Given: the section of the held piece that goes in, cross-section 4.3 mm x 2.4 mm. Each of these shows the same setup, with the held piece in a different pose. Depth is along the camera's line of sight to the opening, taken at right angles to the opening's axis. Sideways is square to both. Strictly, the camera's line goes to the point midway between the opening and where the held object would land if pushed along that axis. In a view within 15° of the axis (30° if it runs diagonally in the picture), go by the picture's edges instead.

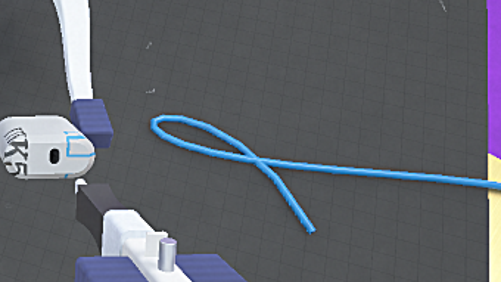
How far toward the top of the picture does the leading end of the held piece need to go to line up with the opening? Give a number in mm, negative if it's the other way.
0.0

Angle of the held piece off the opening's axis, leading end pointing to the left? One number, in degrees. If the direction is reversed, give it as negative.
0

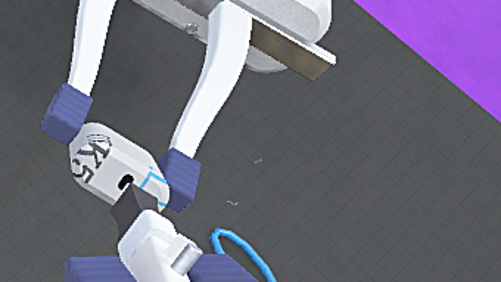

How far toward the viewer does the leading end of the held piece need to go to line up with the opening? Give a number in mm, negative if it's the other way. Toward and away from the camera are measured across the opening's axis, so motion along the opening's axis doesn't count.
0.1

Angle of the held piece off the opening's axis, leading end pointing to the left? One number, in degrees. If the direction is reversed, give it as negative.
0

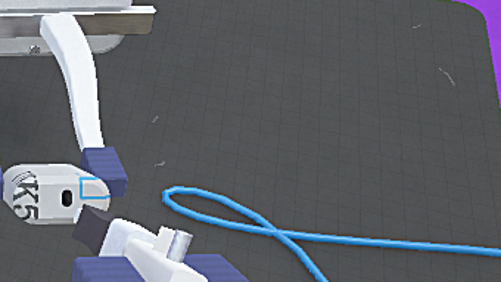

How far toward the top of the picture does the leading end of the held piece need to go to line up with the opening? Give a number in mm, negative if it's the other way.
2.3

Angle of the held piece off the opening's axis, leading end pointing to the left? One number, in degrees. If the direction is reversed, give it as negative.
0

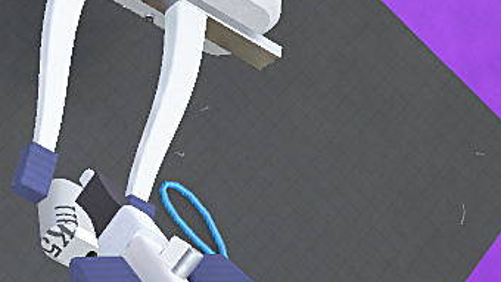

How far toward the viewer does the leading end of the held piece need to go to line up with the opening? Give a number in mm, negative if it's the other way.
-34.6

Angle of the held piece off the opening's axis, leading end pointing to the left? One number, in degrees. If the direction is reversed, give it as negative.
8

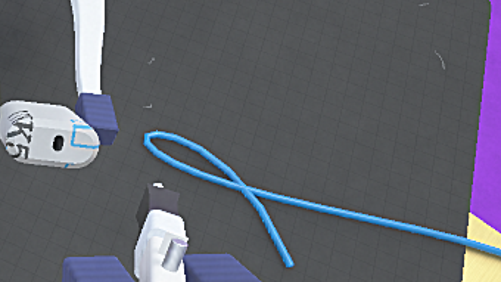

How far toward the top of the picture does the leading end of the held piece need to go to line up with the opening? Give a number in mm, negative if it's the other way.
5.6

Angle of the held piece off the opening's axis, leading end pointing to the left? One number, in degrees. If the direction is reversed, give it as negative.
-19

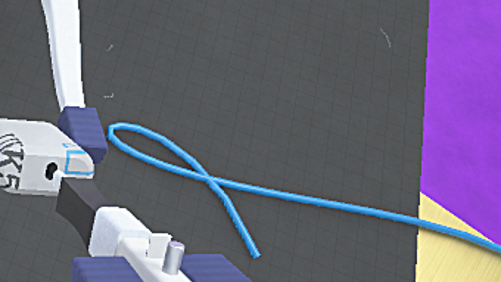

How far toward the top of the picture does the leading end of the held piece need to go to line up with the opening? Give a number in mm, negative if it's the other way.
0.1

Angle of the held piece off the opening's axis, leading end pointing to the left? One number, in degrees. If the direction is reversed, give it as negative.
0

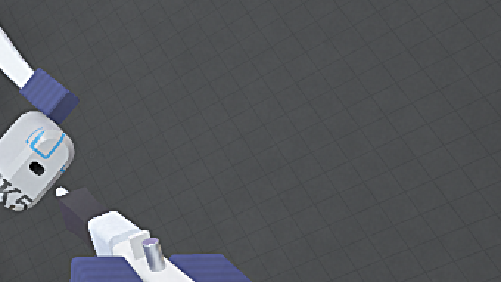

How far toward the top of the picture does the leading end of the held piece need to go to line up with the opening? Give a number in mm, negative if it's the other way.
0.6

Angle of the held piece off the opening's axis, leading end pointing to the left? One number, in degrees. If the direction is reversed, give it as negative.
4

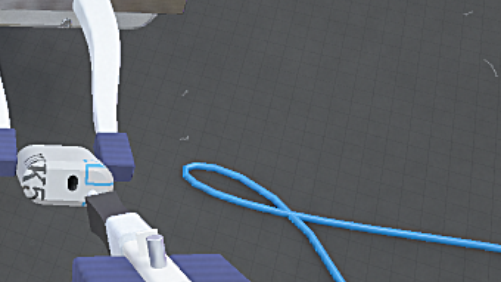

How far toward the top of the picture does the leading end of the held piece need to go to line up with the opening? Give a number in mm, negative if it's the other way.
-3.2

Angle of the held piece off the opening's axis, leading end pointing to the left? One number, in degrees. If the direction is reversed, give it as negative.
0
